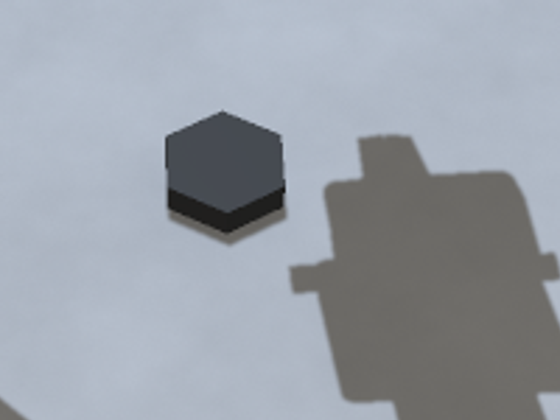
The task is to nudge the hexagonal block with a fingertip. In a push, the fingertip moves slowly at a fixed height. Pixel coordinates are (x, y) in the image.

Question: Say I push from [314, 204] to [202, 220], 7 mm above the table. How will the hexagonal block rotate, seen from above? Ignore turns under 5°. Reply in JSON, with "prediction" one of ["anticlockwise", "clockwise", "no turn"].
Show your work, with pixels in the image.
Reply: In the image, it goes mostly left.
The center of mass is at [224, 171].
The push's line passes below the center of mass.
Pushing left, below the center of mass, turns it clockwise.
Answer: {"prediction": "clockwise"}
